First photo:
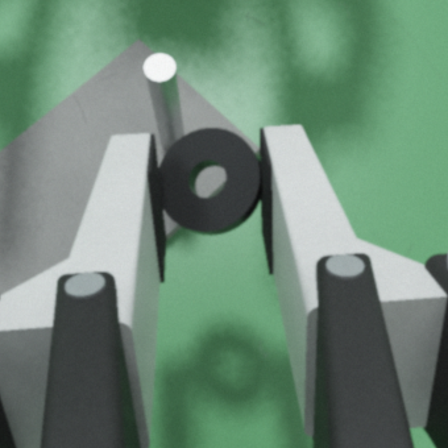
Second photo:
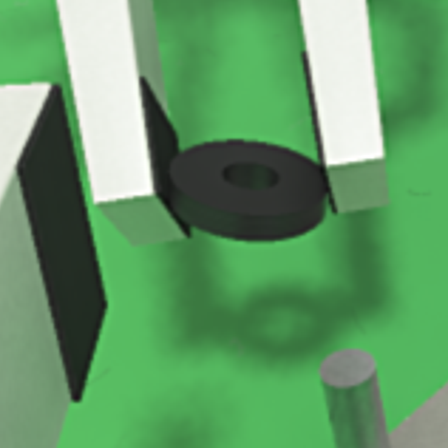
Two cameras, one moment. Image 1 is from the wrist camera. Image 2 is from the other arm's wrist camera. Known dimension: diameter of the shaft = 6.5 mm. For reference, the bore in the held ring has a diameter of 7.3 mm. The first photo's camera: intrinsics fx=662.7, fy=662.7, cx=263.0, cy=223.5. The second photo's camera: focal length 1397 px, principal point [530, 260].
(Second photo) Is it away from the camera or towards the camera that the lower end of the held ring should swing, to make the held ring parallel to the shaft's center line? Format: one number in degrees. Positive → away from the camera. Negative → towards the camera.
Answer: 4
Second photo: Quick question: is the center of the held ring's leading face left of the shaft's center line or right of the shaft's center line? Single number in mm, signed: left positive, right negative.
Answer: 7
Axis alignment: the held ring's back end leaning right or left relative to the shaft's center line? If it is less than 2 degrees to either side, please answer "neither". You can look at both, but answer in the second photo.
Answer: Right
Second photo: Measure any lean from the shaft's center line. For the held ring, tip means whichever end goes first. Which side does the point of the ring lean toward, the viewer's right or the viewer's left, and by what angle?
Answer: The viewer's left, 16°
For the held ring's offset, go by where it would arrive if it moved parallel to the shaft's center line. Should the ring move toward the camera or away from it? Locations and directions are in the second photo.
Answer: toward
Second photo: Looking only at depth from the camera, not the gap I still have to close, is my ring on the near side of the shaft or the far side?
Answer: It's on the far side.
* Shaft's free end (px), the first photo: [159, 67]
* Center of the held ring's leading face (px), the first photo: [213, 184]
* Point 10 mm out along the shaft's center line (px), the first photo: [154, 40]
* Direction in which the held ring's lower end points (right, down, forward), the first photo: [0.21, 0.20, 0.96]
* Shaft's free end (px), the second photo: [347, 367]
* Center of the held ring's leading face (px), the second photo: [248, 203]
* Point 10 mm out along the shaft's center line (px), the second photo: [334, 301]
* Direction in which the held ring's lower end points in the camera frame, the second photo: [-0.19, 0.85, 0.49]
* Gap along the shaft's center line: 5 mm
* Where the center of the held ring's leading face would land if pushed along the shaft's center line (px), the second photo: [254, 232]
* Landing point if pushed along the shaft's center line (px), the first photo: [213, 193]
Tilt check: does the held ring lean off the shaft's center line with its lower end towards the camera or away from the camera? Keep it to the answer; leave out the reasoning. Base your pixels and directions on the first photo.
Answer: Away
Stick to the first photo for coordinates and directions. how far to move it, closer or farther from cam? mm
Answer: farther, 30 mm
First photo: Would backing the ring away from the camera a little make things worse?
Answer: No
